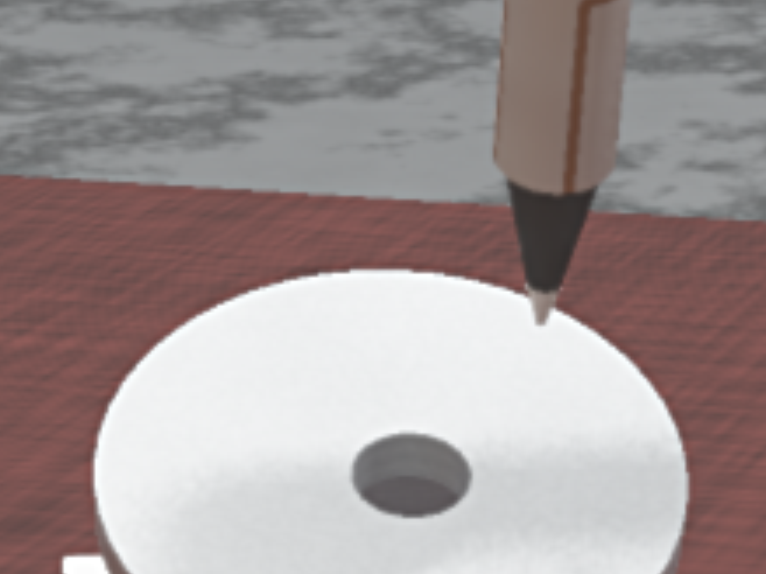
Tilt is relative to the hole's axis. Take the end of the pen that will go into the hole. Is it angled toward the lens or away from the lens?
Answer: Toward the lens
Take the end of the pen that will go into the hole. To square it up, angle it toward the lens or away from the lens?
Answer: Away from the lens
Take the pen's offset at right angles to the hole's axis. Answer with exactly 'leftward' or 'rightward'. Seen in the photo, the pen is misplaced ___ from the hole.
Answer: rightward
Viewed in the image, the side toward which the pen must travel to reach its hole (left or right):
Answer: Left
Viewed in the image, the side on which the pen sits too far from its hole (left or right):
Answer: Right
